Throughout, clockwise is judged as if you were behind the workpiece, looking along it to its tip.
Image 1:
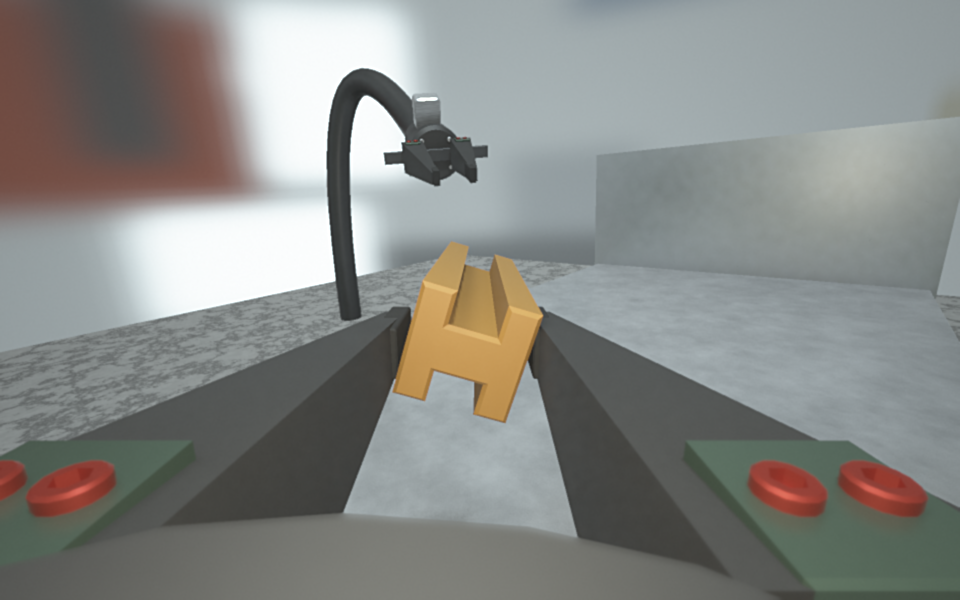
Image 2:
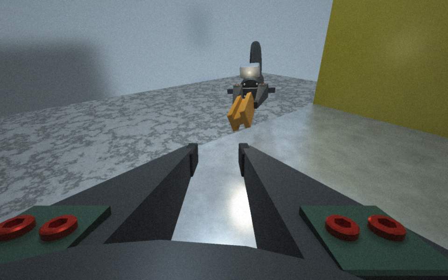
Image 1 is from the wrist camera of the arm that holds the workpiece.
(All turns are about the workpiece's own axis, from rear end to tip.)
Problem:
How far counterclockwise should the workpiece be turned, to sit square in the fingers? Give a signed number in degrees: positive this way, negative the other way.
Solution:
+17
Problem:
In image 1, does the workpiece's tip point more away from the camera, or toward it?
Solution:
away
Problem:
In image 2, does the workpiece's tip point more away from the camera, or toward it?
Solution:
toward
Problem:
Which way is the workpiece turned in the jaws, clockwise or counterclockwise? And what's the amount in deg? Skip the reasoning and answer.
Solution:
clockwise, 17 deg
